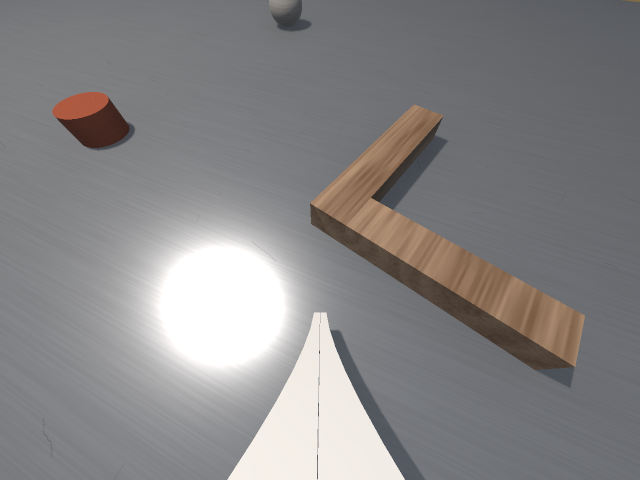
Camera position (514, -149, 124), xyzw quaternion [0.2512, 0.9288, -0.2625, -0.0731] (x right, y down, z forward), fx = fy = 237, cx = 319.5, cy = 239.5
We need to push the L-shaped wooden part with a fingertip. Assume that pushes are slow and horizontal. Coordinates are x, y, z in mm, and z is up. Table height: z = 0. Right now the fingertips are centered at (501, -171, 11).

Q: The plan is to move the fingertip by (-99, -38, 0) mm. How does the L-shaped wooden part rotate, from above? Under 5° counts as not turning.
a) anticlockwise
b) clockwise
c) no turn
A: c

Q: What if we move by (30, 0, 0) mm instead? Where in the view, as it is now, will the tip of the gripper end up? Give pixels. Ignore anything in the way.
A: (259, 357)
